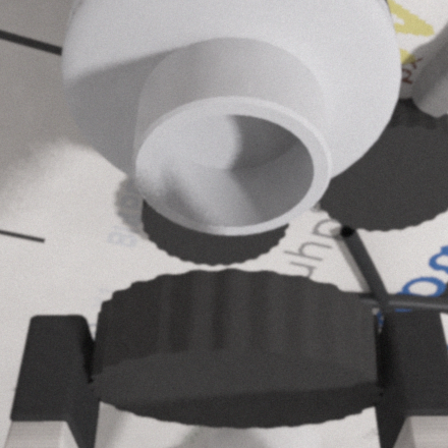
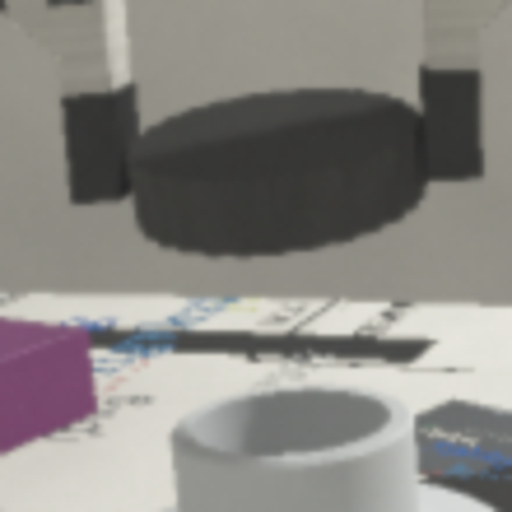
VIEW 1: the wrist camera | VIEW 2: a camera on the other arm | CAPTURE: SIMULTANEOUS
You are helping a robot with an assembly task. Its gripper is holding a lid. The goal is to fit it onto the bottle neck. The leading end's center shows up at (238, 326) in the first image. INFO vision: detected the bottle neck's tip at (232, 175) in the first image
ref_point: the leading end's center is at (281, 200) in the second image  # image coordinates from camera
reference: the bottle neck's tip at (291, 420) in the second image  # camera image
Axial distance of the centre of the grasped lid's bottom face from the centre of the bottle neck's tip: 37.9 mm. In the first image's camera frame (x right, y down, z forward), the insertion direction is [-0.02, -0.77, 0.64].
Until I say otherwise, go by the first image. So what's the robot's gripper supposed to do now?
Tilt the lid's tail end 2° right and 11° closer to the camera, pivoting on its leading end. Shift the lid 1.0 mm left and 1.8 mm farther from the camera. Then slide it straight on.
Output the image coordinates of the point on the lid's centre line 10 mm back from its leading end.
(236, 382)
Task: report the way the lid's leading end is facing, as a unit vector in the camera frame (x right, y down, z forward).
[0.02, -0.87, 0.48]
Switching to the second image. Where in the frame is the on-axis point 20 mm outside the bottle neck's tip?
(282, 307)
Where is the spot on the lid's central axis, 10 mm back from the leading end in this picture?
(274, 143)
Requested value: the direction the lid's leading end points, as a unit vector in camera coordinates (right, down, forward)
[0.04, 0.85, 0.52]
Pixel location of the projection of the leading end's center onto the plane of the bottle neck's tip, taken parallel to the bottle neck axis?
(297, 416)
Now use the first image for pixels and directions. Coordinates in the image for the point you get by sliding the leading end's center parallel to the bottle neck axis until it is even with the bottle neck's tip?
(236, 170)
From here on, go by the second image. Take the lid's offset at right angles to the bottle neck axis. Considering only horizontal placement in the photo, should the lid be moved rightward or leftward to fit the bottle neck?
It should be moved leftward.
